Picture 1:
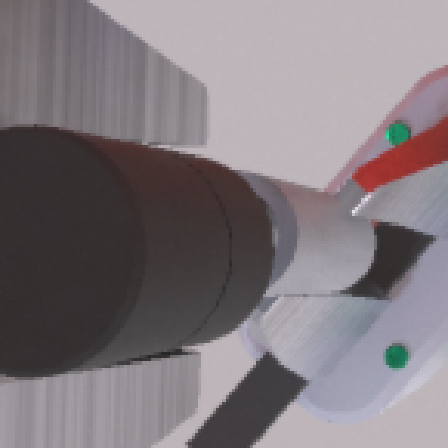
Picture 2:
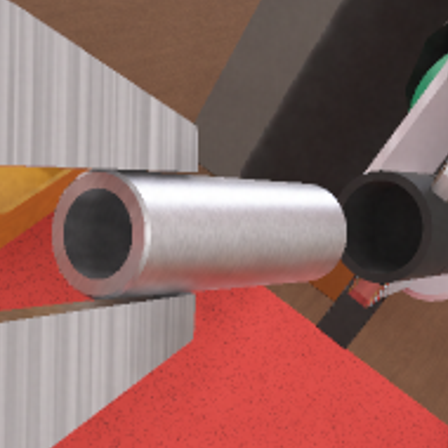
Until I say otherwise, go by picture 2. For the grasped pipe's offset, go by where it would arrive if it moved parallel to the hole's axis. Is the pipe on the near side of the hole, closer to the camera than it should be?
No

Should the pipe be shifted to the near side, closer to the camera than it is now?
Yes

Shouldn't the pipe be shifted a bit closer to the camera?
Yes
